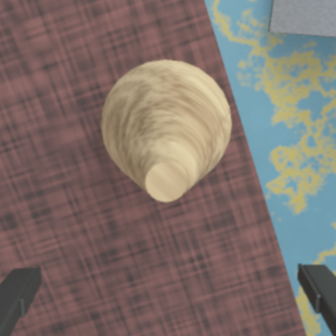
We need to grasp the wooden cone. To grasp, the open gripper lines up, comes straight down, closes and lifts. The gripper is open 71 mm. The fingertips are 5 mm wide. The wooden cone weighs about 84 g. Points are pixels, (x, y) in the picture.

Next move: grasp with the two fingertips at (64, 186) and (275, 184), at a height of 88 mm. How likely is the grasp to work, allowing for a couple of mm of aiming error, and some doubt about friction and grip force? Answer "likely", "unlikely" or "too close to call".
too close to call
